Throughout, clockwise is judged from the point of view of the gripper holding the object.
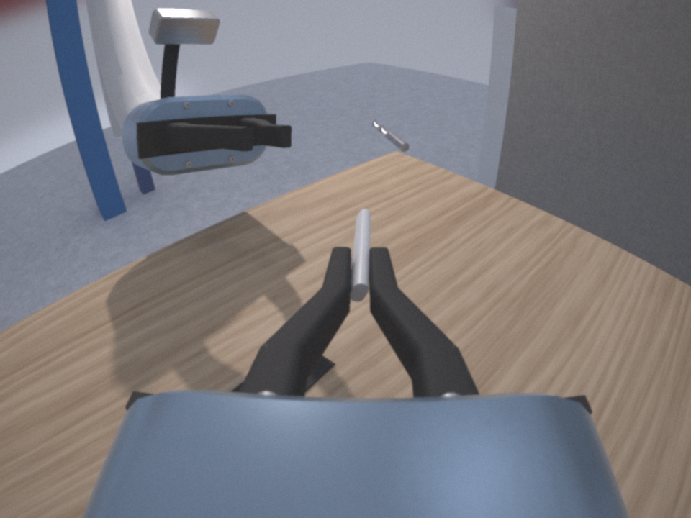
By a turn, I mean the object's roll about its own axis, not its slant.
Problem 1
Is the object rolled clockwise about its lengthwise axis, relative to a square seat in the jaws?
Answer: yes

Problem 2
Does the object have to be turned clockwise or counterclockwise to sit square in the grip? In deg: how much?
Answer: counterclockwise, 24°

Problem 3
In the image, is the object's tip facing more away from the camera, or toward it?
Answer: away
